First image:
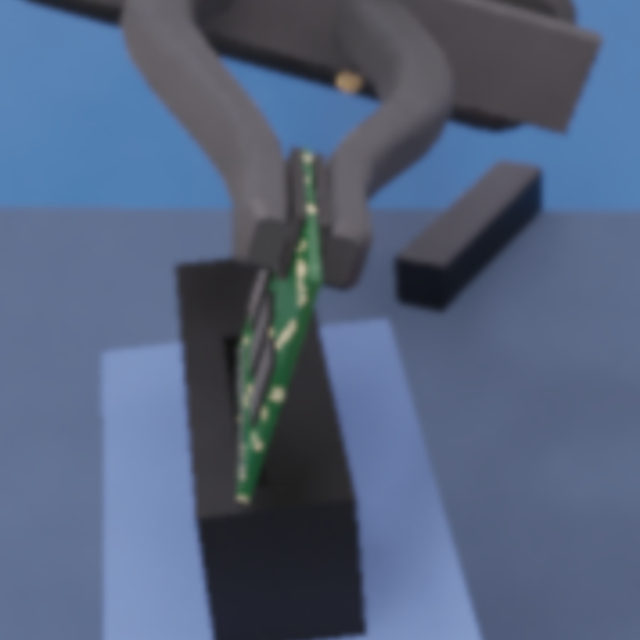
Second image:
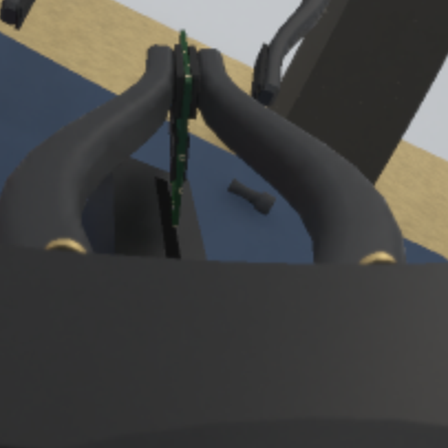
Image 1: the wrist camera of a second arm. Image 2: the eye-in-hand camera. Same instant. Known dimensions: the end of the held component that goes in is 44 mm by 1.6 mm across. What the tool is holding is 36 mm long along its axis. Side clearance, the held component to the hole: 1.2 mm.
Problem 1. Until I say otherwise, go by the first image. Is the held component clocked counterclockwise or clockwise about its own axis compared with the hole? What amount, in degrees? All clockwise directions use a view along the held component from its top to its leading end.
Clockwise, 4°
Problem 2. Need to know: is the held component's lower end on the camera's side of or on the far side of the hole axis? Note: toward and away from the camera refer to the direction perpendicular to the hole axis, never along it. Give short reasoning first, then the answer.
The first image: leading end at (243, 420), hole at (243, 405)
The second image: leading end at (173, 185), hole at (167, 220)
Let g be the gap along the axis, d the offset away from the first image's camera, and s the offset to the right in the first image
s ≈ -0.4 mm
In the first image it looks -2.3 mm out along the axis: 0.85 g + 0.52 d = -2.3
In the second image it looks 9.0 mm out along the axis: 0.9 g - 0.41 d - 0.13 s = 9.0
Solving: g = 4.5 mm, d = -11.9 mm
Answer: Camera's side
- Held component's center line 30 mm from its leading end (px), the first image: (298, 248)
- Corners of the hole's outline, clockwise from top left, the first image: (222, 336), (245, 334), (267, 485), (241, 488)
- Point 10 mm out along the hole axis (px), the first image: (237, 351)
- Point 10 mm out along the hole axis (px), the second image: (185, 188)
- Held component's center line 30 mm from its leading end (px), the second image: (183, 77)
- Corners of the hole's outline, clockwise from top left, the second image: (154, 176), (167, 181), (184, 275), (167, 269)
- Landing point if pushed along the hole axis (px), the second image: (165, 199)
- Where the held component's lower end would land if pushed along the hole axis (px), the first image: (246, 445)
